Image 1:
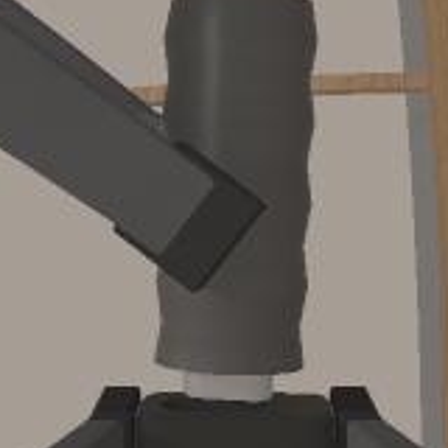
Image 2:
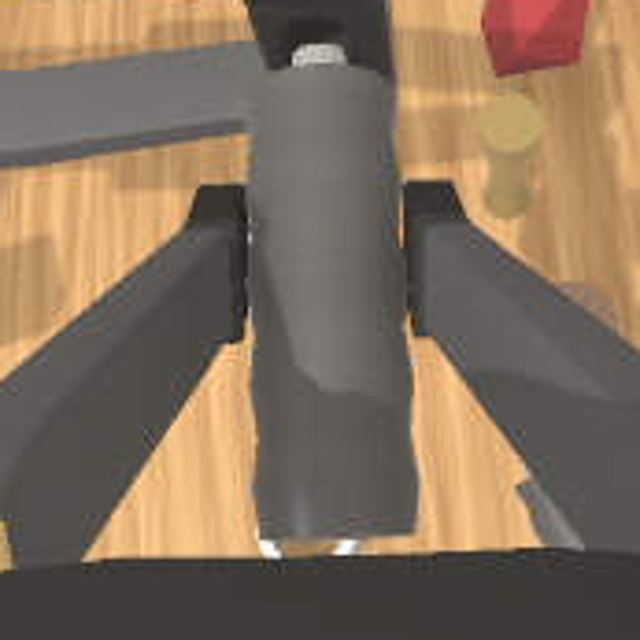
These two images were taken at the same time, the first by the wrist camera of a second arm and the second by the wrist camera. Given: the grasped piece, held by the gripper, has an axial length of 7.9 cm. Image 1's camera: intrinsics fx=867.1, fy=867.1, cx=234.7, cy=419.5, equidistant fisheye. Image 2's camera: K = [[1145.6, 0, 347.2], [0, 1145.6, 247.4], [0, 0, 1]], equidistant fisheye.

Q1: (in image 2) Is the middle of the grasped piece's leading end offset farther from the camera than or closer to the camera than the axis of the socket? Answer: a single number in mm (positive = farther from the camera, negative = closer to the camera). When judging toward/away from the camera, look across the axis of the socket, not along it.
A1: 3.1

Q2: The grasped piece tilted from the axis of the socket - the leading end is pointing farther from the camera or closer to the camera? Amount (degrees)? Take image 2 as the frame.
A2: closer, 1.9 degrees
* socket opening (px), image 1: (212, 404)
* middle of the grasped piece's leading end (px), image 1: (227, 395)
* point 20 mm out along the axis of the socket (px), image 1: (212, 306)
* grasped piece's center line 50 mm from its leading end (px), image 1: (236, 145)
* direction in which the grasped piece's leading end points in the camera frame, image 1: [-0.04, 0.97, 0.24]
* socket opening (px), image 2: (316, 47)
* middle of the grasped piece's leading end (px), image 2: (318, 65)
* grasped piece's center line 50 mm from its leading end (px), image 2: (330, 354)
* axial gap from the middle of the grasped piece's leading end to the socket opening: 1.9 mm
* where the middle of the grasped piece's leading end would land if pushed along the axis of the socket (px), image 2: (318, 55)
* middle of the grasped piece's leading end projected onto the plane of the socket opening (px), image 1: (227, 404)
